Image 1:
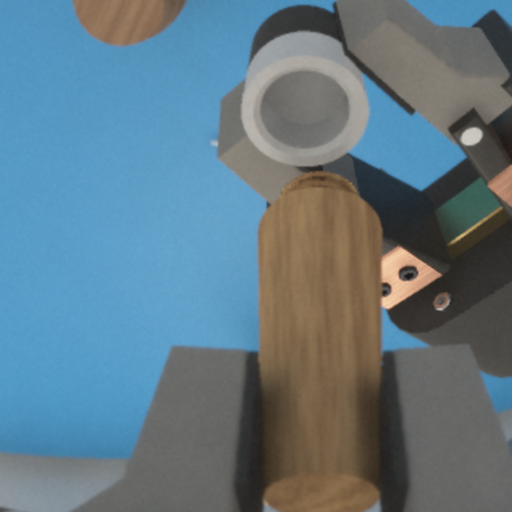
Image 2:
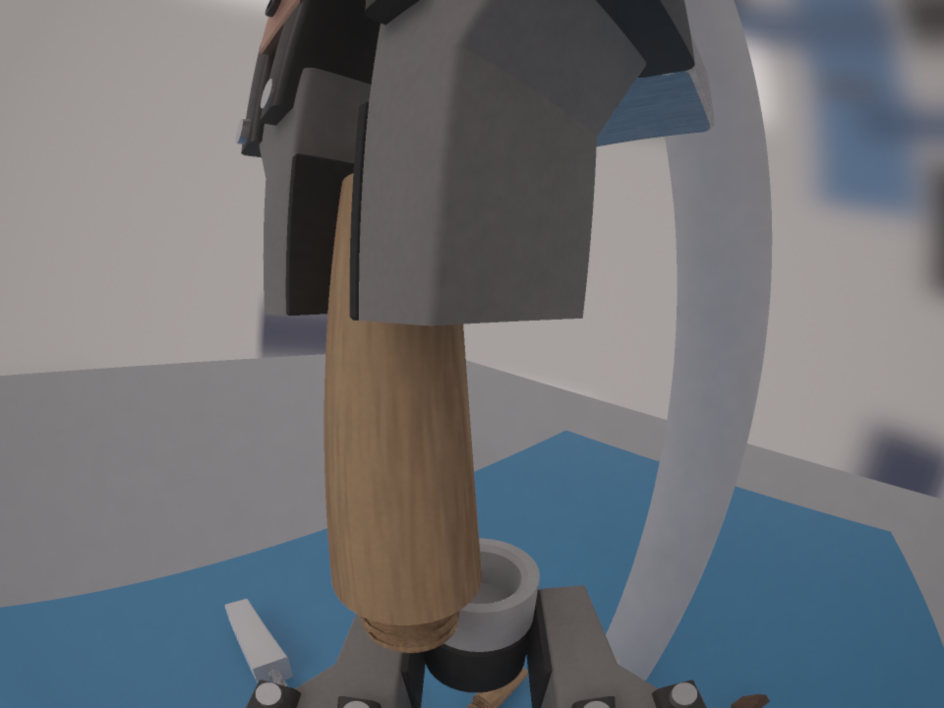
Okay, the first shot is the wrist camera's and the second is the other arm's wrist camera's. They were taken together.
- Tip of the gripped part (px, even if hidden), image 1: (319, 202)
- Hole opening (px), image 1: (305, 113)
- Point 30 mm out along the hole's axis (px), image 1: (307, 213)
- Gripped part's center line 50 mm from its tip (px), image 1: (321, 412)
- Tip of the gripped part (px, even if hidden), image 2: (411, 620)
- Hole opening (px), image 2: (479, 571)
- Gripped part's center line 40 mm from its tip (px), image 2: (395, 378)
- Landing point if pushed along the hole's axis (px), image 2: (411, 625)
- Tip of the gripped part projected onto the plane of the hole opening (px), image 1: (319, 197)
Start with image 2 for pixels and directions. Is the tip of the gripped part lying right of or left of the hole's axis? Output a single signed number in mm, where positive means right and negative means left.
-12.1
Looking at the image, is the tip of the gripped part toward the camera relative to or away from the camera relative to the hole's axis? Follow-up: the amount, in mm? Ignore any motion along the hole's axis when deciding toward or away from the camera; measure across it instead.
Toward, 15.1 mm
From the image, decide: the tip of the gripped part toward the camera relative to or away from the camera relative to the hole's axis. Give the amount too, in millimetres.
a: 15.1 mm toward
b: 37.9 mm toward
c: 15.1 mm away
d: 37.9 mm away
a
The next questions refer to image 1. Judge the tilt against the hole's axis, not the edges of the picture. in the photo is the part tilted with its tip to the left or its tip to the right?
right
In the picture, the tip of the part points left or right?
right
